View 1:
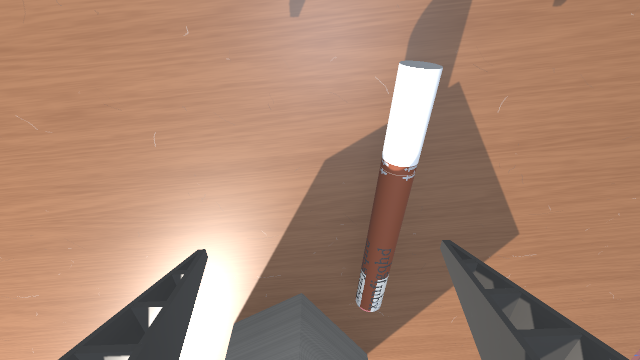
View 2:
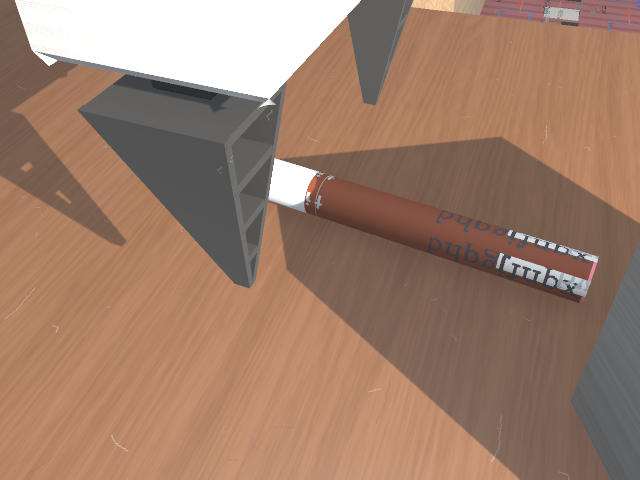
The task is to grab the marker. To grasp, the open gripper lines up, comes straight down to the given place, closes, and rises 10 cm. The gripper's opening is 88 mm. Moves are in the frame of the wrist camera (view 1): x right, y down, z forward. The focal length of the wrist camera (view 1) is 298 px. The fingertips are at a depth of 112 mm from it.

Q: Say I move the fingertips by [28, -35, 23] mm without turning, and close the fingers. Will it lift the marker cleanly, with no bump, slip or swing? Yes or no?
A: Yes

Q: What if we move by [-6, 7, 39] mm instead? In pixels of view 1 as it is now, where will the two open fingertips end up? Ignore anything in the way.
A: [223, 247] and [396, 241]

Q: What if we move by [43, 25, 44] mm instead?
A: [320, 280] and [488, 274]

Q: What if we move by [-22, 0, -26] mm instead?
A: [96, 275] and [402, 264]
